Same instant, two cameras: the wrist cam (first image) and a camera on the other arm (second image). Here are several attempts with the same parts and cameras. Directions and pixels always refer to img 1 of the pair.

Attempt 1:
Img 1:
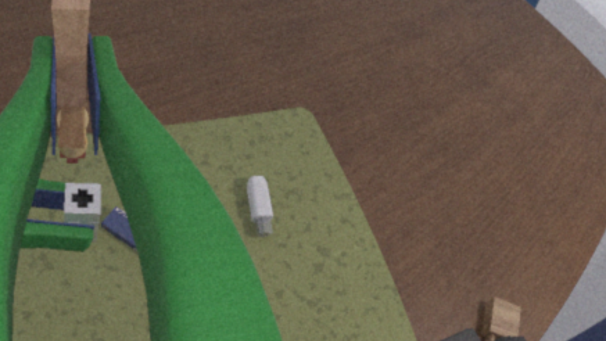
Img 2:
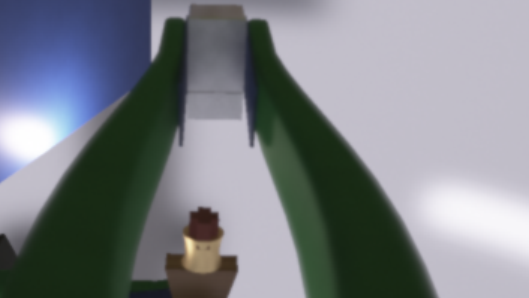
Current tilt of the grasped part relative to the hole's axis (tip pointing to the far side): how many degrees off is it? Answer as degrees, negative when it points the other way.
1
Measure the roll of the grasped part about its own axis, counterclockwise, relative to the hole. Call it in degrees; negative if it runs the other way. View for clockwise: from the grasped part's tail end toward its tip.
0
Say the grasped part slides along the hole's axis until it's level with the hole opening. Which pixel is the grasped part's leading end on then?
x=71, y=202

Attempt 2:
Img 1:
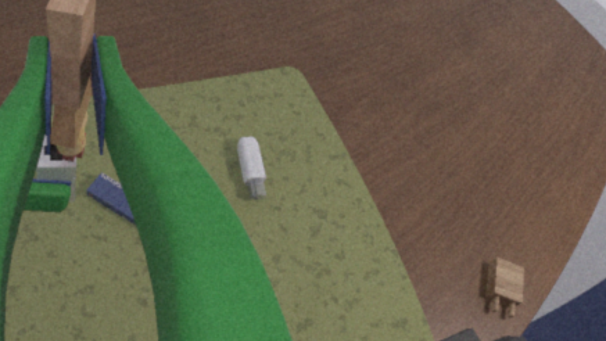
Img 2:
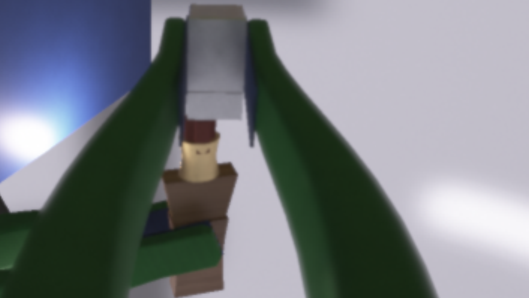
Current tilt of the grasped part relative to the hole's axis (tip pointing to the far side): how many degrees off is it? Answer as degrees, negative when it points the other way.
0
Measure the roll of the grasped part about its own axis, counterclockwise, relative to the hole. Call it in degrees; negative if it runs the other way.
-15
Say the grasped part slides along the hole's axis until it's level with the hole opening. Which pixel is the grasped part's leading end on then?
x=70, y=159

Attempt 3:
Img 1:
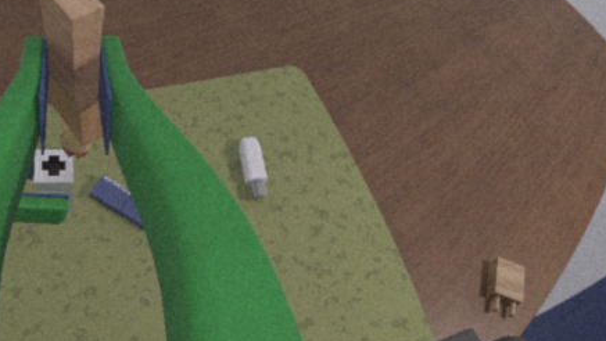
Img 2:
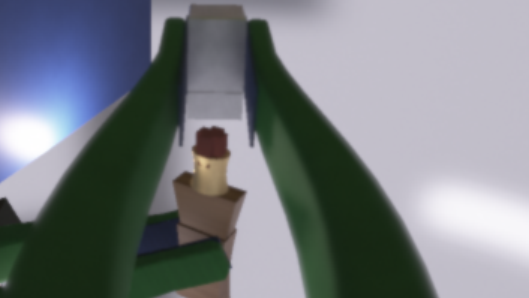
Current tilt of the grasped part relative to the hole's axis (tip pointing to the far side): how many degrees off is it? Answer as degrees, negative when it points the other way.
1
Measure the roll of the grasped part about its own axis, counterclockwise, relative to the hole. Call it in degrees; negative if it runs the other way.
30
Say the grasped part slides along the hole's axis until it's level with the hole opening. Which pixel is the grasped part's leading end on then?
x=76, y=165

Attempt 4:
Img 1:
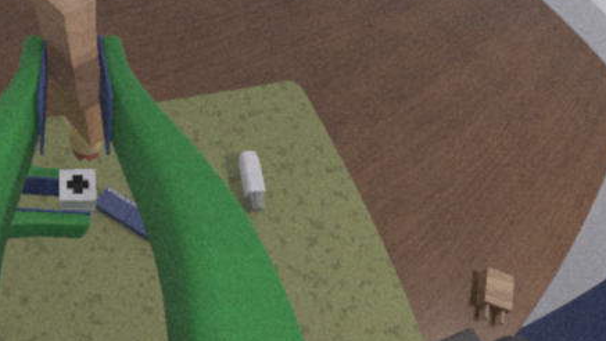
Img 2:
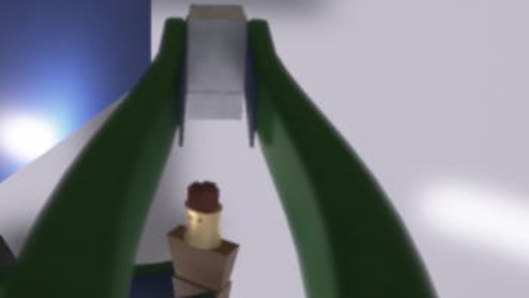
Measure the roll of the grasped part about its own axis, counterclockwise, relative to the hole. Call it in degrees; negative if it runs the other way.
32
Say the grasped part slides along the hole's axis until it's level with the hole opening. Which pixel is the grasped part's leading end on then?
x=84, y=189
